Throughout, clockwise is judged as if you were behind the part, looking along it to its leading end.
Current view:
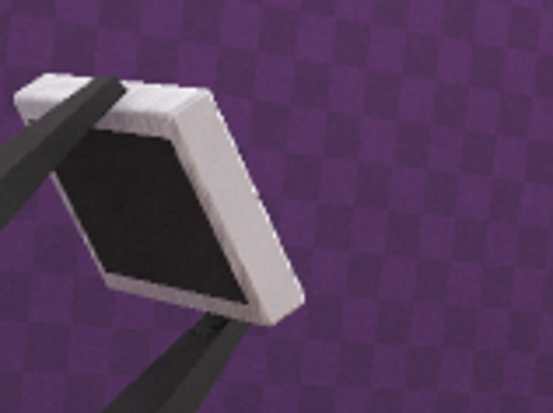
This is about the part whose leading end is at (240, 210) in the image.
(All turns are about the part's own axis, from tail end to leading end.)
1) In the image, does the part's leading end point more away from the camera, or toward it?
Toward
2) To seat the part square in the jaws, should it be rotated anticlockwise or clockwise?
Clockwise
